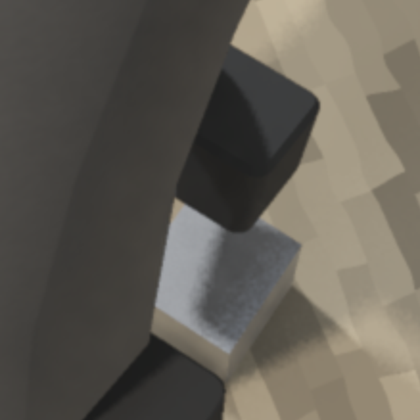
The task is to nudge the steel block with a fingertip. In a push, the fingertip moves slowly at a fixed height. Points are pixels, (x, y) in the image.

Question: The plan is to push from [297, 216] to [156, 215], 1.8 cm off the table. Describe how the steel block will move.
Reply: It slides, and turns counterclockwise by about 30° (seen from above).
